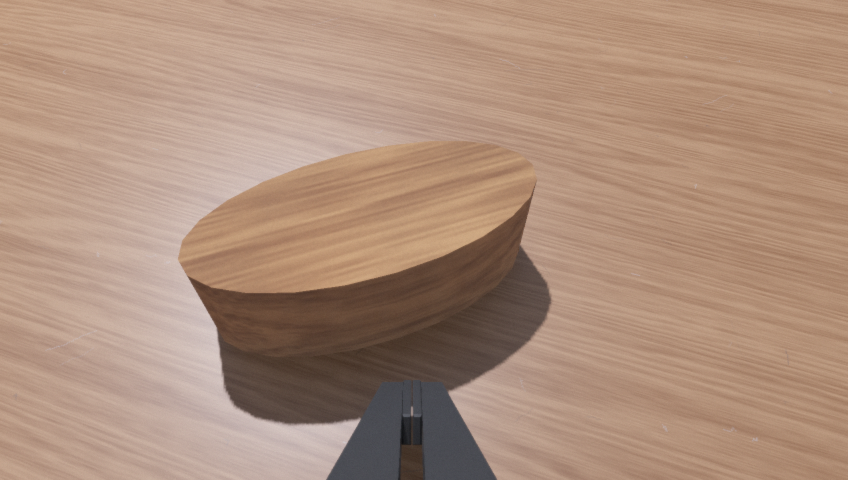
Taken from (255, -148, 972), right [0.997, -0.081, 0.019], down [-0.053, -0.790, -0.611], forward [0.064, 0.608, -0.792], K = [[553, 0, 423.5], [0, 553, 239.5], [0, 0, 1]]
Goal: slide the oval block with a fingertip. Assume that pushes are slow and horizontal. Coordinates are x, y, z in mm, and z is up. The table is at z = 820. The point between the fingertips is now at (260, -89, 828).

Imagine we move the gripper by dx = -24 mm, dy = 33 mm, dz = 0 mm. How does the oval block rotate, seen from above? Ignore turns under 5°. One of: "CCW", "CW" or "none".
CW
